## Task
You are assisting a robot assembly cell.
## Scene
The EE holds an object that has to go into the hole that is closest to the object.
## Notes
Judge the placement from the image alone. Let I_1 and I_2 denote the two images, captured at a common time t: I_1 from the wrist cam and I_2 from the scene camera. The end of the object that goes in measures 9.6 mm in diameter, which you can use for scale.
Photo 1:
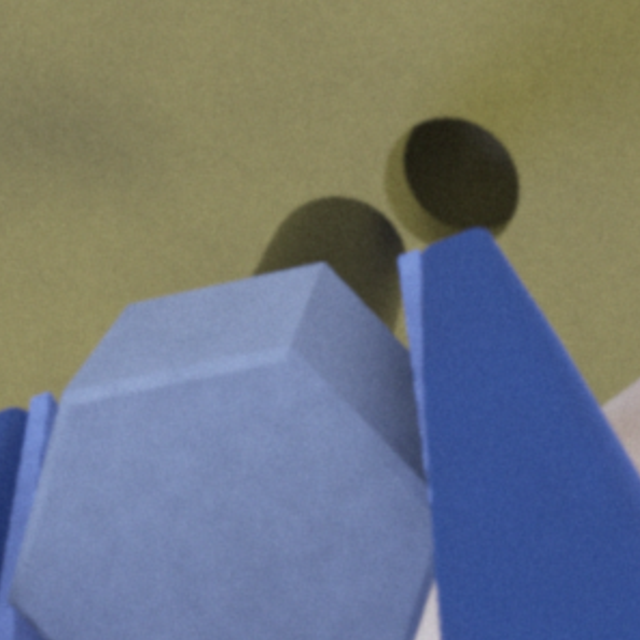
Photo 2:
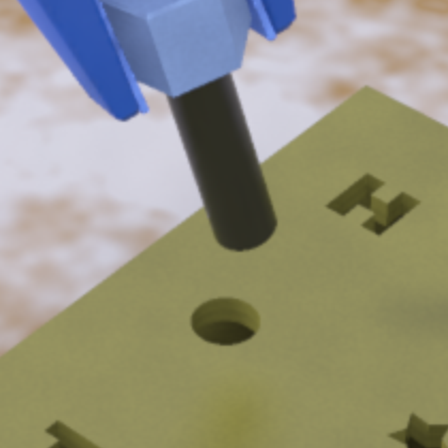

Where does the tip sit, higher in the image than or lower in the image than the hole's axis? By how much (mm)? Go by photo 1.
lower, 0.6 mm

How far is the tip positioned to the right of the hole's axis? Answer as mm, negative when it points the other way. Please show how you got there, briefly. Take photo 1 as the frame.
Tip at (338, 261), hole at (451, 184)
Gap along the axis ≈ 17.4 mm
Pushed straight in, it lands at (412, 188)
Its miss has a component of 38.3 px to the left
Scale that way ≈ 12.81 px/mm
Offset = 38.3 / 12.81 = 3.0 mm
So: -3.0

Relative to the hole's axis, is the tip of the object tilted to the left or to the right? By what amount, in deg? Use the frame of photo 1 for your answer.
left, 14 deg

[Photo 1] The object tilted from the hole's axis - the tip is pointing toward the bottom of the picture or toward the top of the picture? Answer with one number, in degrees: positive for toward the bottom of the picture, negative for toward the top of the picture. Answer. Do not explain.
6

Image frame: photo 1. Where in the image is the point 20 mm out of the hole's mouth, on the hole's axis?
(368, 271)

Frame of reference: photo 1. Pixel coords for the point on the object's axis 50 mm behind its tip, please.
(236, 532)

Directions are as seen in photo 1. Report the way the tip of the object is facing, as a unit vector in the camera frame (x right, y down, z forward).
[0.13, -0.20, 0.97]

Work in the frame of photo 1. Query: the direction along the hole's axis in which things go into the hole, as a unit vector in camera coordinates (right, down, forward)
[0.36, -0.29, 0.88]

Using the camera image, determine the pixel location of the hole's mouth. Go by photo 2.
(225, 321)

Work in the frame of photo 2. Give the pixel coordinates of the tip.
(246, 230)

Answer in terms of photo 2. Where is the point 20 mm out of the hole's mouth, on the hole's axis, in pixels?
(226, 220)

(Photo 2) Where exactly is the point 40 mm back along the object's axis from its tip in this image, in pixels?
(183, 37)

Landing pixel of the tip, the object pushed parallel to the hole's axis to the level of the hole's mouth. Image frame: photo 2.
(245, 317)

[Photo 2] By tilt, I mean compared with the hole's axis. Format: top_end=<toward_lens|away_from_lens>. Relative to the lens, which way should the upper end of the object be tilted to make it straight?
top_end=away_from_lens

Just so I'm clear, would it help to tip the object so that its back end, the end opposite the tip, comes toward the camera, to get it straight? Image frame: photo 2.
No

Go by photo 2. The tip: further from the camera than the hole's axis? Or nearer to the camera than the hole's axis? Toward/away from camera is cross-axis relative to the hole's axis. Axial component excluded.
further

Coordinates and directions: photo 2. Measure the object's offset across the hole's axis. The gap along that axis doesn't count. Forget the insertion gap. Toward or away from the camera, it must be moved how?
Toward the camera
